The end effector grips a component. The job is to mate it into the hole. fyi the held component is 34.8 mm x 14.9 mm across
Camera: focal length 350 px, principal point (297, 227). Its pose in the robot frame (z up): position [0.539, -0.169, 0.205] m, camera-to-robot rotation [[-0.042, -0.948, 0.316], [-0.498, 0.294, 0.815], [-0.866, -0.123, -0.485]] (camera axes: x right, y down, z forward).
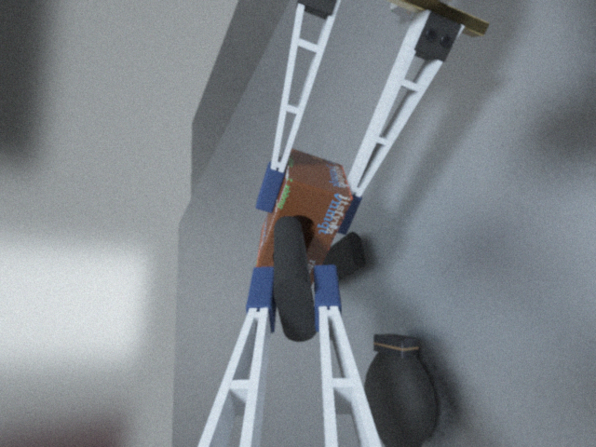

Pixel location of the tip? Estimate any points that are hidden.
(290, 243)
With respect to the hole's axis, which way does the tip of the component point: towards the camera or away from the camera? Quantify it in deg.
Away, 3.6°
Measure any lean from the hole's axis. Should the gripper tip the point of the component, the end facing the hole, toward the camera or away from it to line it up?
Toward the camera
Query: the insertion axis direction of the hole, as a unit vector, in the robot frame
[0.76, 0.55, -0.35]
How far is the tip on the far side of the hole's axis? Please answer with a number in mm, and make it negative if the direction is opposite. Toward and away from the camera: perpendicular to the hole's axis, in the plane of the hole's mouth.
-2
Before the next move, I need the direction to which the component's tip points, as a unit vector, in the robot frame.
[0.72, 0.62, -0.32]
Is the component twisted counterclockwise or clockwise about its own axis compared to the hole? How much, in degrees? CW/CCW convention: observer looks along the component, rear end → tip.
Counterclockwise, 28.5°
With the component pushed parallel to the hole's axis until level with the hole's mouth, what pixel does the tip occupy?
(290, 240)
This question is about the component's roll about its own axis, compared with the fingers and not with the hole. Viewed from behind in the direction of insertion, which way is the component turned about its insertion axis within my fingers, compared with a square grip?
Anticlockwise
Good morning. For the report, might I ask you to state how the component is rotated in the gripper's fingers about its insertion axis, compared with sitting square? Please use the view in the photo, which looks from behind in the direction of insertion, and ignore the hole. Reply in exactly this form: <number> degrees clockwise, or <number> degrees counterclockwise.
7.1 degrees counterclockwise
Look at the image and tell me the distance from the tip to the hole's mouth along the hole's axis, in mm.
3 mm
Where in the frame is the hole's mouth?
(293, 243)
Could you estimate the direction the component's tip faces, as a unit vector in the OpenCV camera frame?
[-0.06, -0.46, 0.89]
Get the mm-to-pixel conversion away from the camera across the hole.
1.5
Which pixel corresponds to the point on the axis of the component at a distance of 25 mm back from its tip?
(292, 269)
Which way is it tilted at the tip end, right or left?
left
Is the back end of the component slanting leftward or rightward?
It slants rightward.
